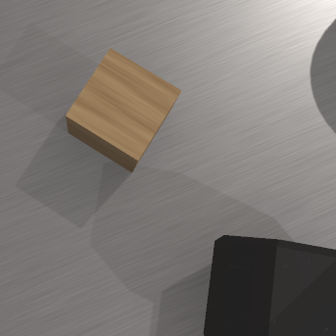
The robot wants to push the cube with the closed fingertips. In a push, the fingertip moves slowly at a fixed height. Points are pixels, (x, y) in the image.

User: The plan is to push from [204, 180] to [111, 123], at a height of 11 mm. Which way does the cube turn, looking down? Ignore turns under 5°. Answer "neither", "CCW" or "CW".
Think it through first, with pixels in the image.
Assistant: In the image, it goes mostly left.
The center of mass is at [121, 113].
The push's line passes below the center of mass.
Pushing left, below the center of mass, turns it clockwise.
Answer: CW
